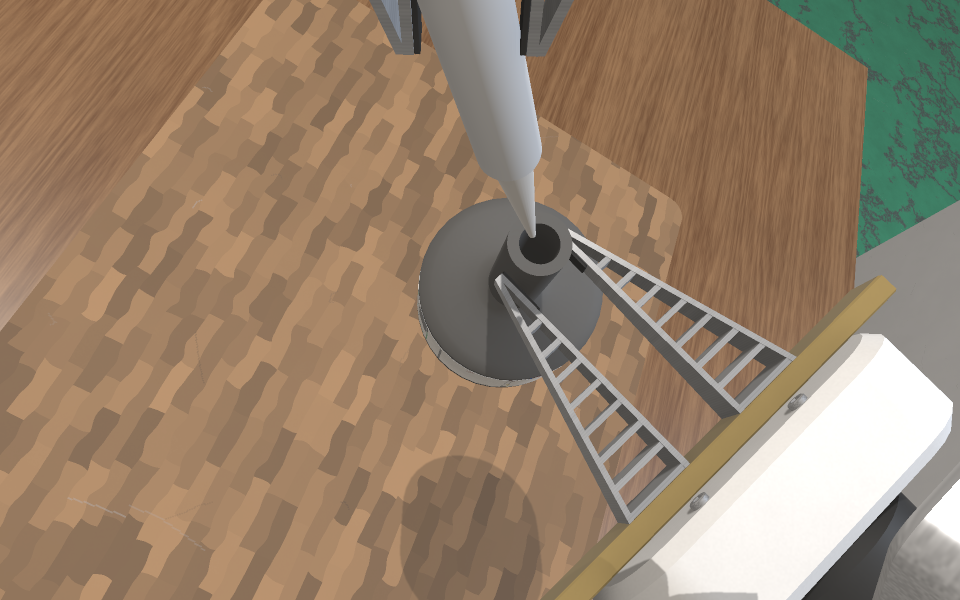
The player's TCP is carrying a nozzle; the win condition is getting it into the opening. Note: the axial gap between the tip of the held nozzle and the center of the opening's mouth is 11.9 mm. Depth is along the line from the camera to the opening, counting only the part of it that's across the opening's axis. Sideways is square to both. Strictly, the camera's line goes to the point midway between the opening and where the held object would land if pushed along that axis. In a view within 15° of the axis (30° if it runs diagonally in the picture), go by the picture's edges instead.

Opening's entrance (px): (539, 243)
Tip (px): (532, 234)
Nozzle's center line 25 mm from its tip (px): (521, 195)
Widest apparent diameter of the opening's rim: 42 px
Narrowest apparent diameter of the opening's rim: 40 px
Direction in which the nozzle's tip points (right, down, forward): [0.16, 0.25, 0.96]
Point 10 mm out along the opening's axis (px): (546, 233)
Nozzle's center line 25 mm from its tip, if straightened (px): (550, 203)
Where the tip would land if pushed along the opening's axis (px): (525, 246)

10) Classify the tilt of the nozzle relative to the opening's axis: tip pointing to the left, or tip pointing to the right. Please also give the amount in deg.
14° right

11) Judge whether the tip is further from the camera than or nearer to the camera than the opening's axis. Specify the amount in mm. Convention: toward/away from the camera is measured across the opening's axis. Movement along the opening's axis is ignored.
2.7 mm nearer

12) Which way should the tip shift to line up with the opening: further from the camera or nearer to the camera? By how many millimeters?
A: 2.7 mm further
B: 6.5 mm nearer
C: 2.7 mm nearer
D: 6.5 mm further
A
